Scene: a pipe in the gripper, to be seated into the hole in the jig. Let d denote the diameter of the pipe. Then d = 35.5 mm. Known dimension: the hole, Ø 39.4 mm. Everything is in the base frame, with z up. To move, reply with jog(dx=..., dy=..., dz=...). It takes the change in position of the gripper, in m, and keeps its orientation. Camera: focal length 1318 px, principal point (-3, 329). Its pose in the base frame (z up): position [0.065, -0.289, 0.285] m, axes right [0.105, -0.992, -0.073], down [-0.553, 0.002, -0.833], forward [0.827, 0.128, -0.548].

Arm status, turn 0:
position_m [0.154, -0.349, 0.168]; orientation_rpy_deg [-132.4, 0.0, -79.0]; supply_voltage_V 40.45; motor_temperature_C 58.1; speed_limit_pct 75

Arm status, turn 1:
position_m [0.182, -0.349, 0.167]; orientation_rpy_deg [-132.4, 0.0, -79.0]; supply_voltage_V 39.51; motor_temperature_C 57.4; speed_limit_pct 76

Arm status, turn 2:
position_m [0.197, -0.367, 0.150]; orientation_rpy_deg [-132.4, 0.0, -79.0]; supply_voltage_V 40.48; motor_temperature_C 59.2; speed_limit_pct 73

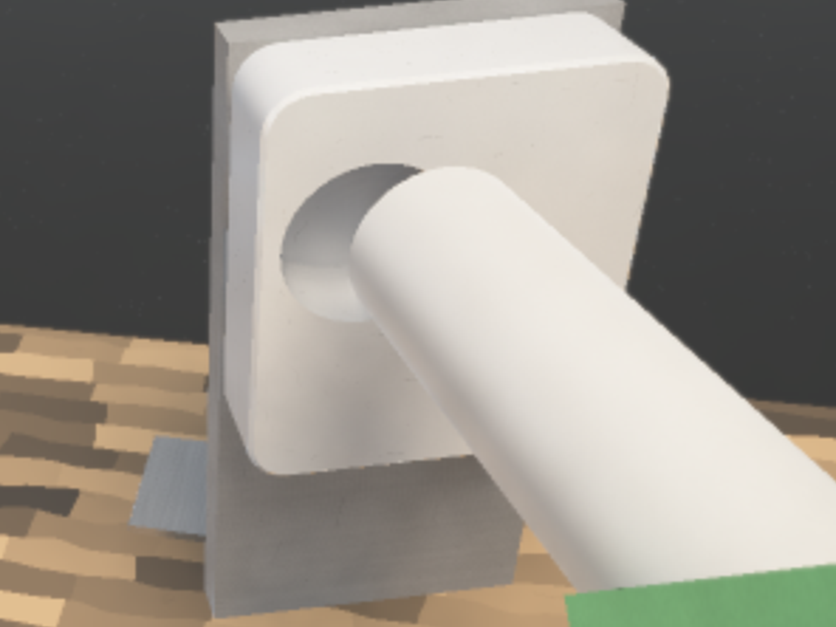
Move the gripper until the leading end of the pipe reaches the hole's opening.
jog(dx=0.022, dy=0.009, dz=-0.011)
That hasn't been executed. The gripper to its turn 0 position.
jog(dx=-0.043, dy=0.018, dz=0.018)
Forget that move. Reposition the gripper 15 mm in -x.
jog(dx=-0.015, dy=0.000, dz=0.000)
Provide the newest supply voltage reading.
40.48 V
